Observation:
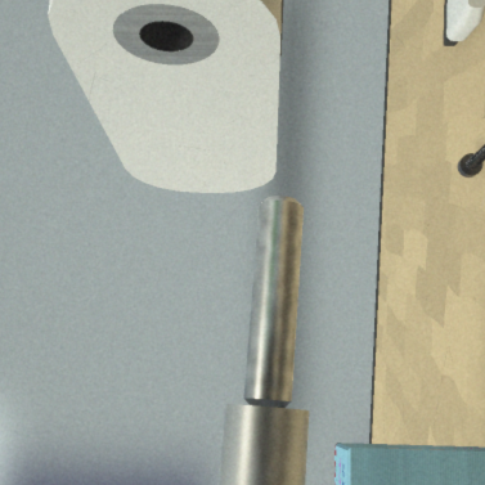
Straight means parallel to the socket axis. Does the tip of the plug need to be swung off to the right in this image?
No.
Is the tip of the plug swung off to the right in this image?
Yes.
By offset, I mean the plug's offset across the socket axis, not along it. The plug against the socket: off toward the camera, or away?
away
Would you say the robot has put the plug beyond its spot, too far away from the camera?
Yes
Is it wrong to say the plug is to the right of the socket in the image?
No
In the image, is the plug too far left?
No
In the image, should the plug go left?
Yes
